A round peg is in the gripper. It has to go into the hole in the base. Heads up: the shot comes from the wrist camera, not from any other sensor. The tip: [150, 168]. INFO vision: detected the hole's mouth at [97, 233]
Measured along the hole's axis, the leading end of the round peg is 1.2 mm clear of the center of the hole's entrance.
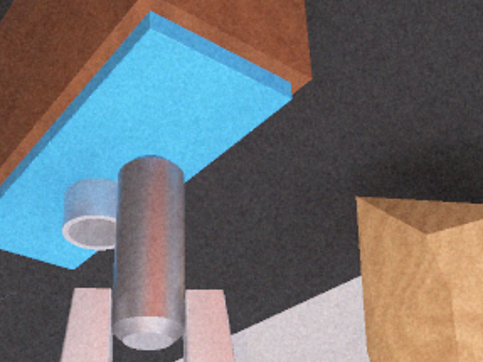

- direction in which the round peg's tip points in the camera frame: [0.03, -0.92, 0.40]
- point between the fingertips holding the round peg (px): [148, 302]
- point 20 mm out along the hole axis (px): [93, 315]
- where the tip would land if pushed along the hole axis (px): [150, 162]
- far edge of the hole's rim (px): [97, 247]
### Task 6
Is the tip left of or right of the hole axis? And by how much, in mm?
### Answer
right, 10.6 mm
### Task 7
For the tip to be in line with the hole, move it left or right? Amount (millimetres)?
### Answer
left, 10.6 mm
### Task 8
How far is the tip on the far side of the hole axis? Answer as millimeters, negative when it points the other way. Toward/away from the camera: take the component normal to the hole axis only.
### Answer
-27.7
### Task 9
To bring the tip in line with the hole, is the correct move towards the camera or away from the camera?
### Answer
away
